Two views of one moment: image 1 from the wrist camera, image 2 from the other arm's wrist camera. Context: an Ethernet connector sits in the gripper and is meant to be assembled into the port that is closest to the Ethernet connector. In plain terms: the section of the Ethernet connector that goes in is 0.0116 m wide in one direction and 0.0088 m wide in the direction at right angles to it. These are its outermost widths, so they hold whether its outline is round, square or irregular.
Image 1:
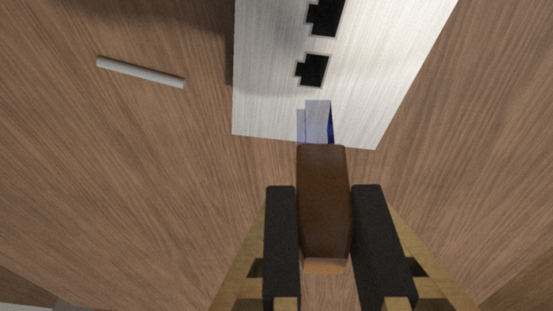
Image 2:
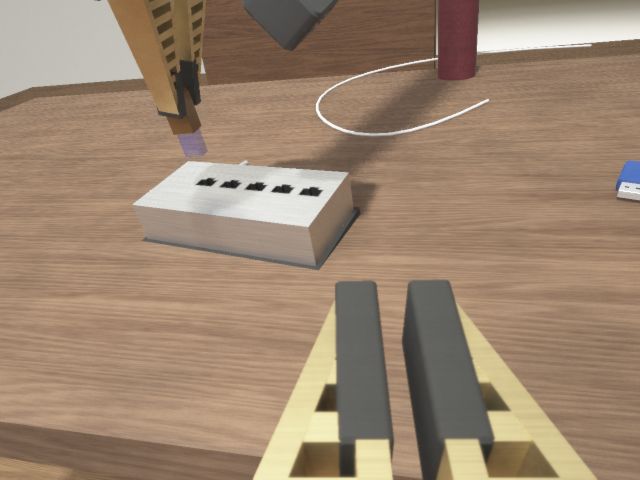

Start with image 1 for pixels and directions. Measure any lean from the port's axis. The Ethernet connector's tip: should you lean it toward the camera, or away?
away
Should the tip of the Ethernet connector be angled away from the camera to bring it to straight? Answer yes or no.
yes
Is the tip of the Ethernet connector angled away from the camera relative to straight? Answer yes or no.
no
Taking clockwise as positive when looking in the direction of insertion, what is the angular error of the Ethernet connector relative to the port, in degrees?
-8.9°
